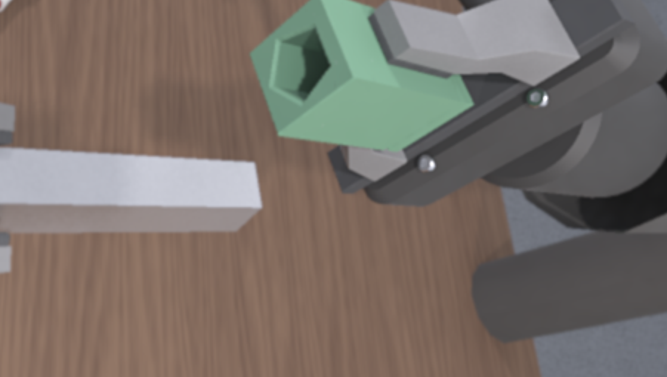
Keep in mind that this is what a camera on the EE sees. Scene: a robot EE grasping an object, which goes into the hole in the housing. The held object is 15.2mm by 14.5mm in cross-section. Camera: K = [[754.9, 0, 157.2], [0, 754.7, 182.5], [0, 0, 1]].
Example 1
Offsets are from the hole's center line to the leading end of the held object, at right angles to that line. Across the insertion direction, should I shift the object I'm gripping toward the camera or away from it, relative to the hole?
I should shift it toward the camera.
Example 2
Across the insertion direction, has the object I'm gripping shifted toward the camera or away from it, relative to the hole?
It has shifted away from the camera.
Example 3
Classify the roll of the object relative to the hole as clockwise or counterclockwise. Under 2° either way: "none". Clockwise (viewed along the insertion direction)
Clockwise
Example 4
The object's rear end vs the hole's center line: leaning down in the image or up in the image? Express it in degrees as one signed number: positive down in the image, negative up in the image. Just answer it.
2
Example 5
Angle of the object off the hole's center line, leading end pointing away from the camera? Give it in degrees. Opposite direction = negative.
-4
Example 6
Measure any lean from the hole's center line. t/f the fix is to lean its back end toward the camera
true
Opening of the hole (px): (297, 64)
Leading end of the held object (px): (237, 193)
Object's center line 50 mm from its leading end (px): (14, 186)
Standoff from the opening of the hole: 10.7 mm
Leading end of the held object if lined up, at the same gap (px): (262, 56)
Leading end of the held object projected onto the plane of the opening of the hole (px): (273, 195)
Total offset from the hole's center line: 28.7 mm
